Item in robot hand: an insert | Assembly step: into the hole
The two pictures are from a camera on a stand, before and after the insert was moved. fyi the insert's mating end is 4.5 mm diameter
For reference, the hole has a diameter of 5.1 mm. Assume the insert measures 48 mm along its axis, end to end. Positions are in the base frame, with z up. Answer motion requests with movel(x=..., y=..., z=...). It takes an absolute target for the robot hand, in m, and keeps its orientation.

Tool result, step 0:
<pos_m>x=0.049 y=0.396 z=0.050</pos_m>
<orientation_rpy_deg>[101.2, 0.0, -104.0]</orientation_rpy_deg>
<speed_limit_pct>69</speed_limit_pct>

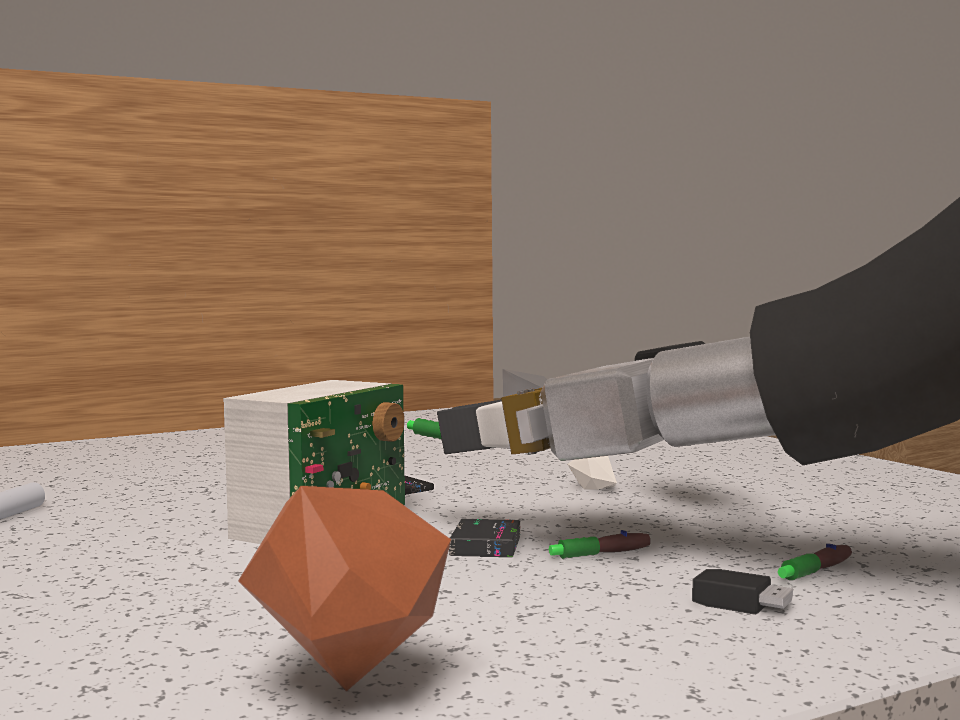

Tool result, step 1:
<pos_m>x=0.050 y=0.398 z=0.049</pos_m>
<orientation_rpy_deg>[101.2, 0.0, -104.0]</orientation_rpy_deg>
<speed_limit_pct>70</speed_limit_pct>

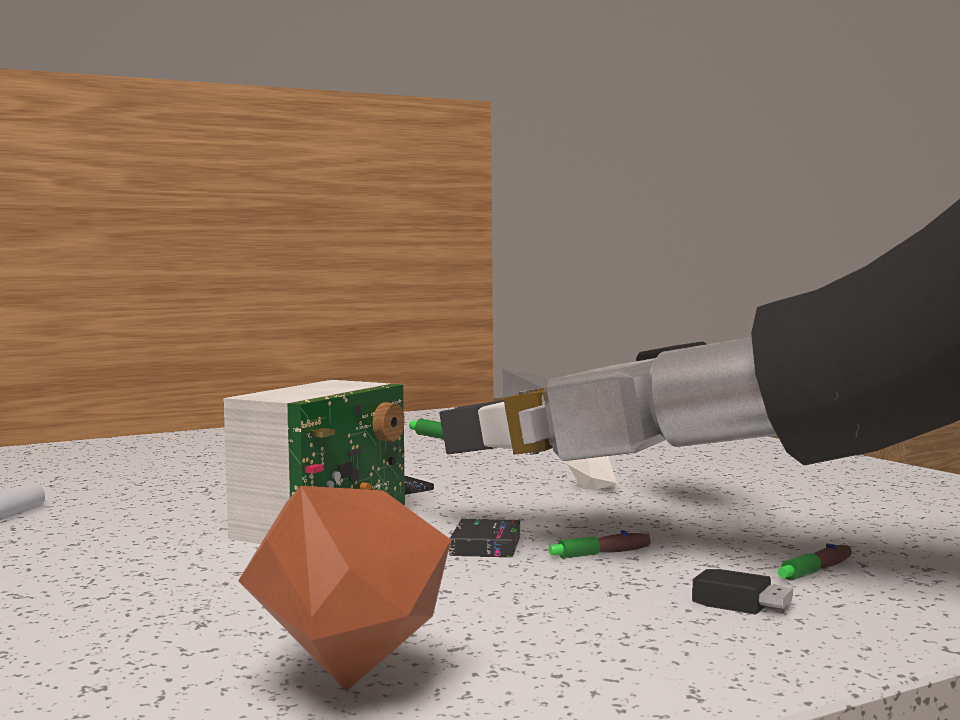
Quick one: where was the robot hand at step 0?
x=0.049 y=0.396 z=0.050
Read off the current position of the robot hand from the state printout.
x=0.050 y=0.398 z=0.049
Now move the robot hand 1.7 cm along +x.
movel(x=0.067, y=0.398, z=0.049)
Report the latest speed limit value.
70%
